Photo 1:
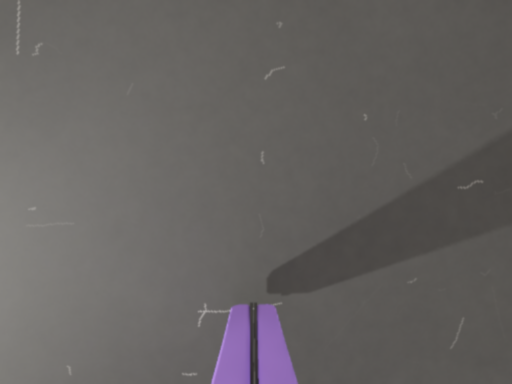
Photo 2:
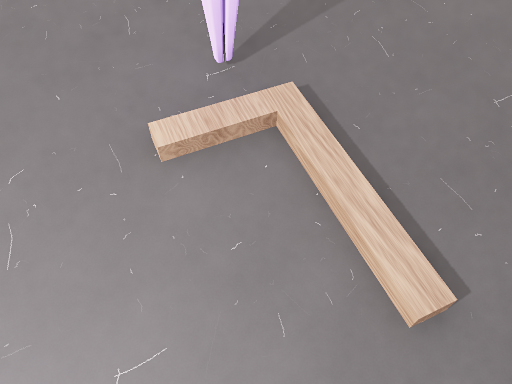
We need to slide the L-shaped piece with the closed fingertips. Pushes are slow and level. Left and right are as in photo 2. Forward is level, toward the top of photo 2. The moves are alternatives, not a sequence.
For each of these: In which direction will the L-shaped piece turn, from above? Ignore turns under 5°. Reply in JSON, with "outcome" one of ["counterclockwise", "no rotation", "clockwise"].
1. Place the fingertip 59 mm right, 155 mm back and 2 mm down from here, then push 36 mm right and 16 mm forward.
{"outcome": "counterclockwise"}
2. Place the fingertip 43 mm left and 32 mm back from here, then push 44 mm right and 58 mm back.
{"outcome": "counterclockwise"}
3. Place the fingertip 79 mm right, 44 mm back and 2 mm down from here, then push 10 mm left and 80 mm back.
{"outcome": "clockwise"}
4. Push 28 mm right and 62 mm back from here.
{"outcome": "no rotation"}
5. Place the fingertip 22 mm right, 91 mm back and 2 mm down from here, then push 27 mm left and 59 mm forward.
{"outcome": "clockwise"}
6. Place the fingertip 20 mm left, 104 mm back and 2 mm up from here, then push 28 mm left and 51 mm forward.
{"outcome": "clockwise"}
